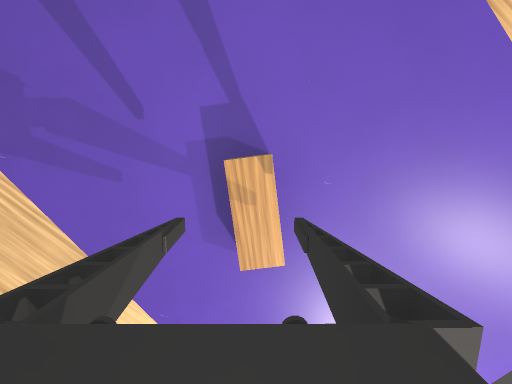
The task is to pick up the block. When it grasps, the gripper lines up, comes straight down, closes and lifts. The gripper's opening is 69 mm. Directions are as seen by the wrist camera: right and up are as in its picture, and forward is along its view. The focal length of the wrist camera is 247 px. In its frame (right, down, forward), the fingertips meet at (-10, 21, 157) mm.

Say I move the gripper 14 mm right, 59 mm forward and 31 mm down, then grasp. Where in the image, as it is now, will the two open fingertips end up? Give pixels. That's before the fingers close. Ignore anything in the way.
(220, 251) and (299, 251)

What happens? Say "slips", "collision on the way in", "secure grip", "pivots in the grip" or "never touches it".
secure grip

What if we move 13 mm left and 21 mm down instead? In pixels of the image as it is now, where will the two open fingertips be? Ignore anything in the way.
(165, 257) and (274, 257)

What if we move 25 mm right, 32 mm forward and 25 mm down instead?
(230, 252) and (320, 252)

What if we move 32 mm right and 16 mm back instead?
(232, 228) and (354, 228)

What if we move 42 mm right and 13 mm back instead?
(250, 227) and (369, 227)

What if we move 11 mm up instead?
(185, 207) and (294, 207)

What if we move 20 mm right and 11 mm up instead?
(217, 207) and (325, 207)

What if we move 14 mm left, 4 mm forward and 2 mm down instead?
(165, 226) and (272, 226)

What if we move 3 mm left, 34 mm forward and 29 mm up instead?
(194, 180) and (283, 180)
